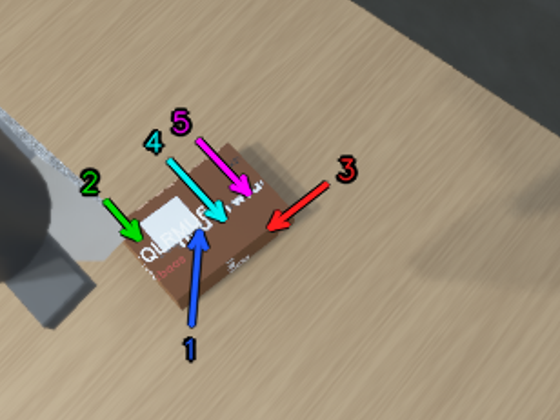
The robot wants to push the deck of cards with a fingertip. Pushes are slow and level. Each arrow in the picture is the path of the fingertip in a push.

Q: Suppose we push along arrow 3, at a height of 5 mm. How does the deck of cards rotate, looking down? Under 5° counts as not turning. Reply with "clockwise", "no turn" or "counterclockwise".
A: clockwise
